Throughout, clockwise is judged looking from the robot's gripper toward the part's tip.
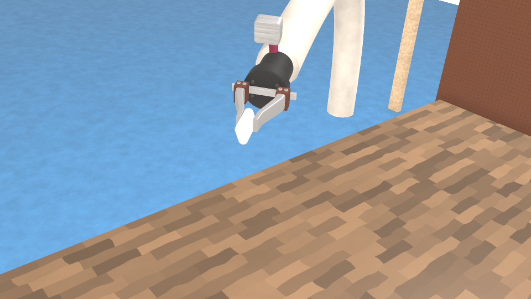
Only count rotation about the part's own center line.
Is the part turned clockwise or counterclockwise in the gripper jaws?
clockwise
